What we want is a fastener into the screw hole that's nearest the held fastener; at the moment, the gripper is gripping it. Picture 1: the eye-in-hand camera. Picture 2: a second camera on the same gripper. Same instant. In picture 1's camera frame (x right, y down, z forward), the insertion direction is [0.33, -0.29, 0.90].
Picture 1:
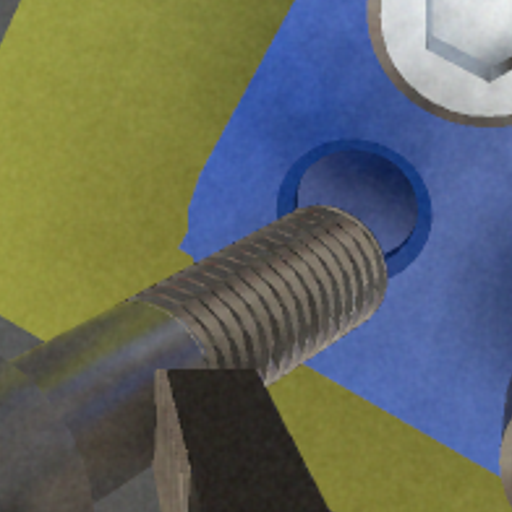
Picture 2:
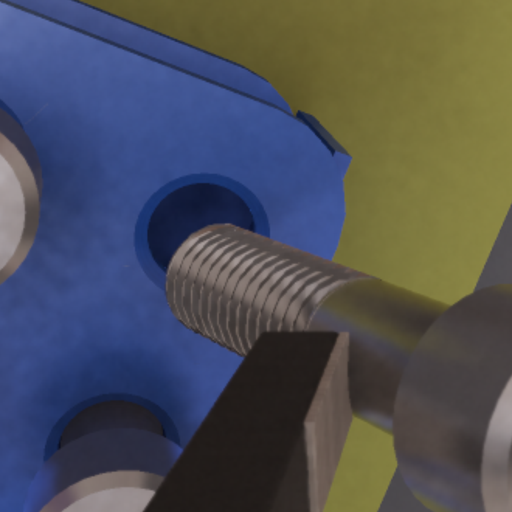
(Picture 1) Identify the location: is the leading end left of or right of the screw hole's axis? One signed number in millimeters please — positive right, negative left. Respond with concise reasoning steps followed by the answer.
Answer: Leading end at [330, 265], screw hole at [352, 212]
Gap along the axis ≈ 21.5 mm
Pushed straight in, it lands at [353, 212]
Its miss has a component of 0.7 px right
Scale that way ≈ 7.71 px/mm
Offset = 0.7 / 7.71 = 0.1 mm
=> +0.1
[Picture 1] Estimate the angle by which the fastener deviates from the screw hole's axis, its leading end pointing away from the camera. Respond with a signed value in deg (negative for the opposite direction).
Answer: -9
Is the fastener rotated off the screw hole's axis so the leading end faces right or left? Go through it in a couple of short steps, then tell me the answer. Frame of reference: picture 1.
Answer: Leading end at [330, 265]
50 mm back along its center line: [70, 420]
If it were straight, that would be at [250, 447]
The difference has a component of 179.1 px left
At about 10.94 px/mm, that's 179.1 / 10.94 = 16.4 mm
Its back end leans asin(16.4 / 50) = 19° that way, so its leading end points right
=> right
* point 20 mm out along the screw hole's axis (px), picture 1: [331, 261]
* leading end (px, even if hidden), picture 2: [216, 278]
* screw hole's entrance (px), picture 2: [203, 237]
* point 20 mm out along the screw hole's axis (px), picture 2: [215, 275]
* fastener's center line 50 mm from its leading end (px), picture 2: [423, 370]
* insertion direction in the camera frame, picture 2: [-0.33, -0.23, 0.92]
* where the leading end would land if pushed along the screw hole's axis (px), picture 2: [202, 237]
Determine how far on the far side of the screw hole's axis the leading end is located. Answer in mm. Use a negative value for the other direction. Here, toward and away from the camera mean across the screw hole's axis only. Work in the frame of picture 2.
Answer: 0.0
